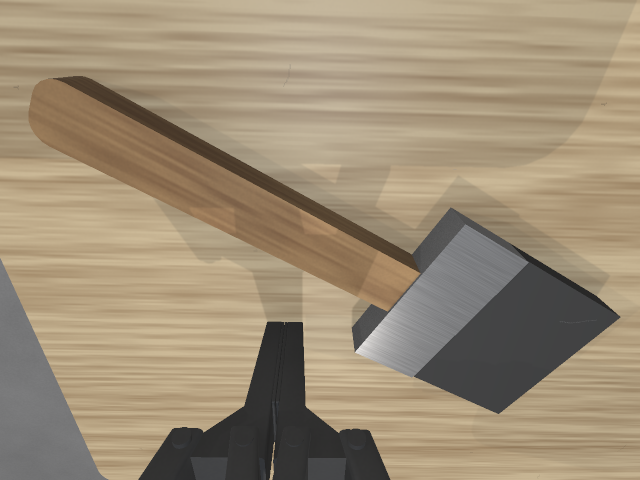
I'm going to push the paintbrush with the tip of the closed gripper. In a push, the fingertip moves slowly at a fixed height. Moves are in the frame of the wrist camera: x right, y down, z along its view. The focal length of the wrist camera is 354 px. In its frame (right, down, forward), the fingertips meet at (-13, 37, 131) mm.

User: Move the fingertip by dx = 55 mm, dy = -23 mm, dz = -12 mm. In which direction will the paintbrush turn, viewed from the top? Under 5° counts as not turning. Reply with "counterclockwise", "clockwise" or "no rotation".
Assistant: no rotation
